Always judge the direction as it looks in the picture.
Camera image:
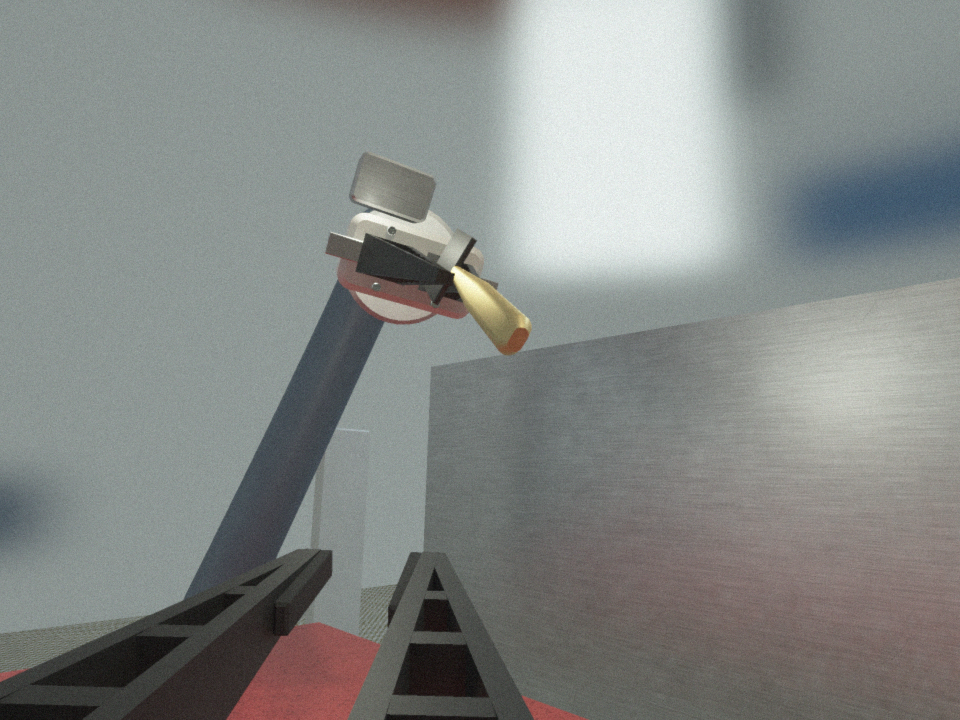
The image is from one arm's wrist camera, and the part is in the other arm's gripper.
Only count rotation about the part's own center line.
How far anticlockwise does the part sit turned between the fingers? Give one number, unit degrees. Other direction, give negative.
-14
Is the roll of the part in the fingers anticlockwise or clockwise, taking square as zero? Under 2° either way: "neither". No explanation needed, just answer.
Clockwise
